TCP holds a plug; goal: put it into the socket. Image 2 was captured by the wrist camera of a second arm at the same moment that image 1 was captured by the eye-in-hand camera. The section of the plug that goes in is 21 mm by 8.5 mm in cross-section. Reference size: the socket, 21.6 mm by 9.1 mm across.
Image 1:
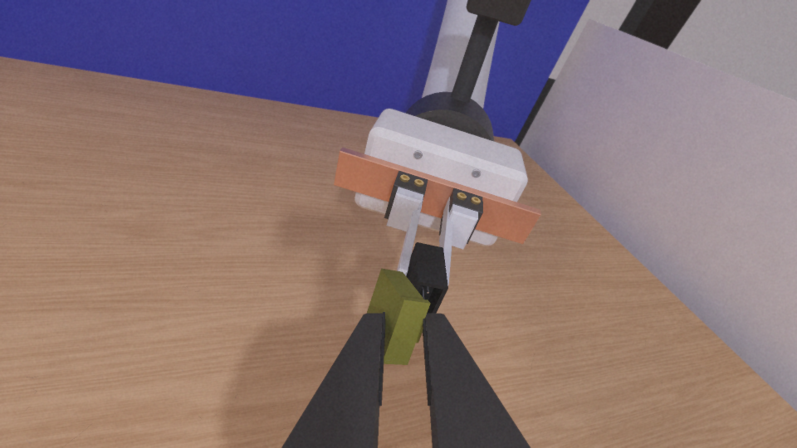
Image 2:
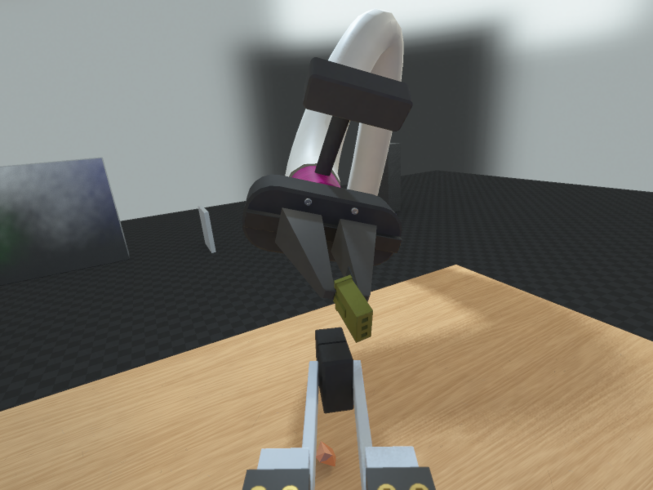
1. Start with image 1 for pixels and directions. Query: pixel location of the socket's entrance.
[423, 305]
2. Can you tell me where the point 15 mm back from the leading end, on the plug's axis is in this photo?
[396, 317]
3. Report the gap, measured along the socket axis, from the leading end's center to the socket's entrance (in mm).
5.4
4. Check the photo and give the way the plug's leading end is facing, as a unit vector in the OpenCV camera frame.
[-0.33, -0.33, 0.88]
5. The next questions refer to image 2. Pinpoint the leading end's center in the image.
[364, 327]
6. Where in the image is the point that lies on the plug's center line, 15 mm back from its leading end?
[350, 304]
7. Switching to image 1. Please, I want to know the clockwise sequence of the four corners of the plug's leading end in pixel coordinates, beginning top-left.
[381, 267], [402, 271], [385, 321], [364, 319]
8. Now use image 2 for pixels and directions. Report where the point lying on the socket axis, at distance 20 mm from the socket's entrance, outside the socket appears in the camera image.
[323, 328]
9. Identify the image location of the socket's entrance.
[329, 352]
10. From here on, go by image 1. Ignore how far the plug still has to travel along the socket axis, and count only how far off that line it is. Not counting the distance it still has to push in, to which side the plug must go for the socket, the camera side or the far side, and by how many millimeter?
To the far side, 11.6 mm.
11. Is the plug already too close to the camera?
Yes
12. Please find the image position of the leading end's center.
[383, 295]
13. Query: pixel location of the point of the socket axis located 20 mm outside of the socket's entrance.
[425, 349]
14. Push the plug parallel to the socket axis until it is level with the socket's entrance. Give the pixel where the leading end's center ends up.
[383, 284]
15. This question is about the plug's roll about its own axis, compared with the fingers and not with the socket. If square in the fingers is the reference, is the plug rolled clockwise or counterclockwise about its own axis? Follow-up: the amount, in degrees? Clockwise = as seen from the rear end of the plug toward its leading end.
19 degrees clockwise
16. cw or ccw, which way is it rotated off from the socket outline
cw
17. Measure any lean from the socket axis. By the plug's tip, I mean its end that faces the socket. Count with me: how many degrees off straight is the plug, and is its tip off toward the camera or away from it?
17 degrees, away from the camera.
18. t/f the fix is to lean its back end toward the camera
false
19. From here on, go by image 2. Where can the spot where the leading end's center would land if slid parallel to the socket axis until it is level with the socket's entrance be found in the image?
[367, 334]
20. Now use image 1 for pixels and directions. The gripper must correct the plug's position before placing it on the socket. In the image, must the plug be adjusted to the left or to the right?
To the right
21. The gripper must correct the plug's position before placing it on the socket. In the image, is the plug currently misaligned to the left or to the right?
To the left
